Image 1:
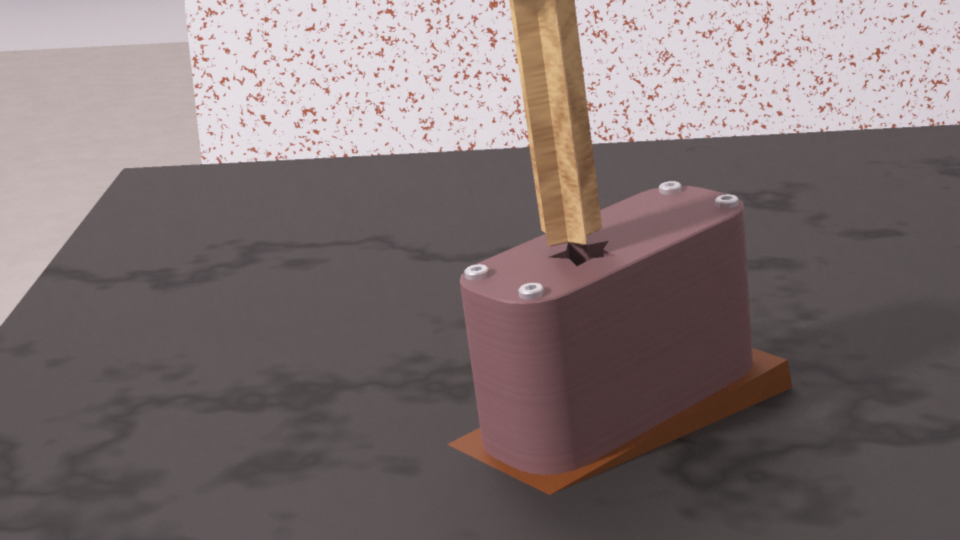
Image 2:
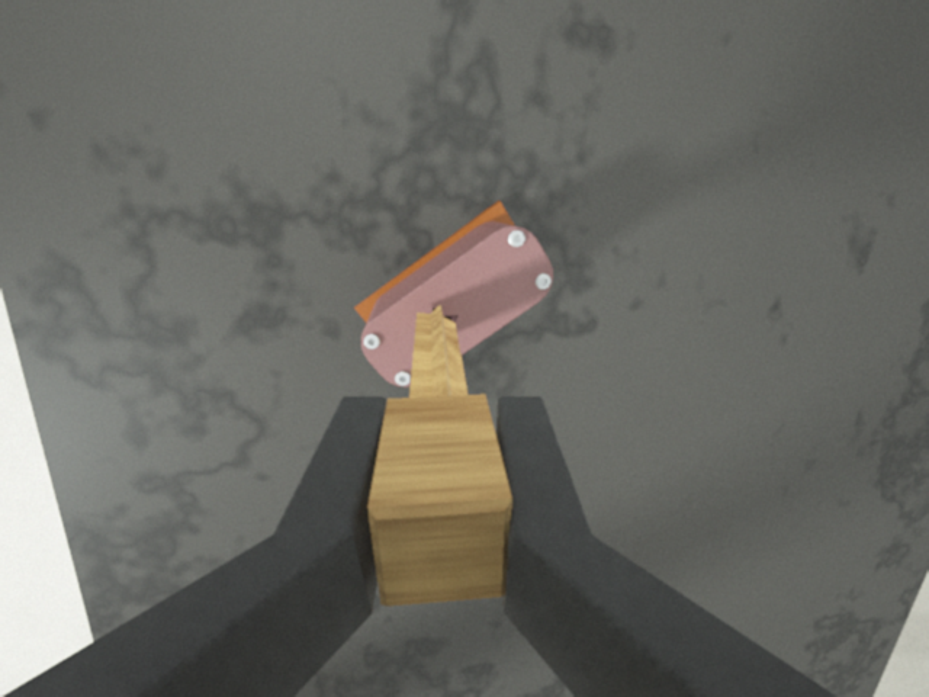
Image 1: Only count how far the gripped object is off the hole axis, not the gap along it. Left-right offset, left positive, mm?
2.3 mm

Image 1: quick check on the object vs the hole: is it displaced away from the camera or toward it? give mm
away from the camera, 2.2 mm

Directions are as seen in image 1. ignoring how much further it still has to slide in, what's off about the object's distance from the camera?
it's too far

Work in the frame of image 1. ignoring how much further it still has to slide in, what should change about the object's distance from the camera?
make it closer

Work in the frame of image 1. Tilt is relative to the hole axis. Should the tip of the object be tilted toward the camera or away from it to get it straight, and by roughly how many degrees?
Toward the camera, 4°
